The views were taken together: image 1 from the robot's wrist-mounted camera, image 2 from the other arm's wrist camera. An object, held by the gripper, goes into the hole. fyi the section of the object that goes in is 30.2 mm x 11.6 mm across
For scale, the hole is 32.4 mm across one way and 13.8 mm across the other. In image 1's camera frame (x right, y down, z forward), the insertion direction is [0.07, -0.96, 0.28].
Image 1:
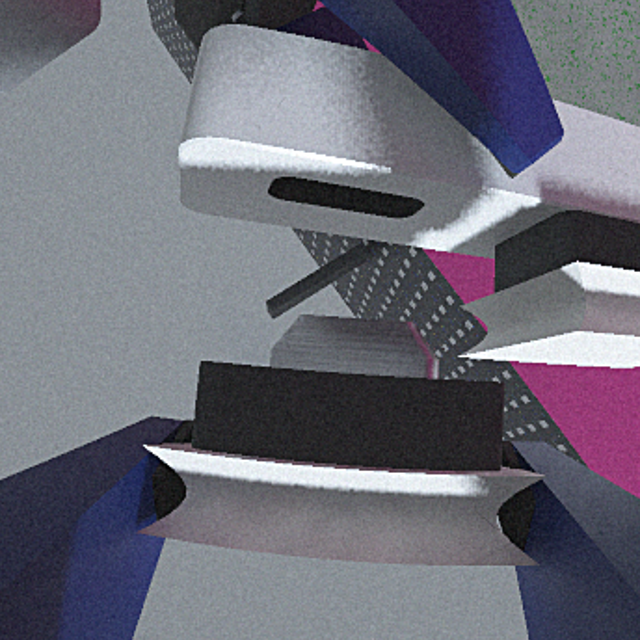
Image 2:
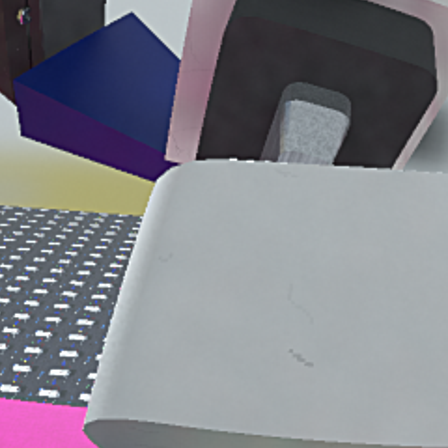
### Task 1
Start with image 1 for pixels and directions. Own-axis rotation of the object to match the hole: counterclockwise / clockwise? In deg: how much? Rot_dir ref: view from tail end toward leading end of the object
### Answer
Clockwise, 17 degrees

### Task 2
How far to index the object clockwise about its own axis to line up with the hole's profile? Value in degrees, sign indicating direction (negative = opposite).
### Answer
17

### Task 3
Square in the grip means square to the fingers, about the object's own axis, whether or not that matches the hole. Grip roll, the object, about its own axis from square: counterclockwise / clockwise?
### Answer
Counterclockwise

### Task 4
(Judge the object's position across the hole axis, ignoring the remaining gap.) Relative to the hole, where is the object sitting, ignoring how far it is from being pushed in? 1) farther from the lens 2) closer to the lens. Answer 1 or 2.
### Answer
2

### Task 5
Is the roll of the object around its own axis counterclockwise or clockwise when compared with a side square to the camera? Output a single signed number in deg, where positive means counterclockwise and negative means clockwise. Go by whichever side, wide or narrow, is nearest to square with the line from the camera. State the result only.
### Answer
1
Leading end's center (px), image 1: (357, 321)
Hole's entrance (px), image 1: (346, 198)
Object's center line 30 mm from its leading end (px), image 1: (345, 484)
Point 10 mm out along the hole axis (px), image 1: (342, 244)
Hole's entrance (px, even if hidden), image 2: (321, 337)
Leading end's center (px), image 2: (290, 195)
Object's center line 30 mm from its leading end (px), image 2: (308, 81)
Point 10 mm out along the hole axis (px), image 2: (327, 276)
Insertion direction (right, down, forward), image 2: [-0.06, 0.79, -0.61]
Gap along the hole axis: 26.7 mm
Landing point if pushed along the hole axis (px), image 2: (267, 339)
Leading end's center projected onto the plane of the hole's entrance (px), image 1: (366, 187)
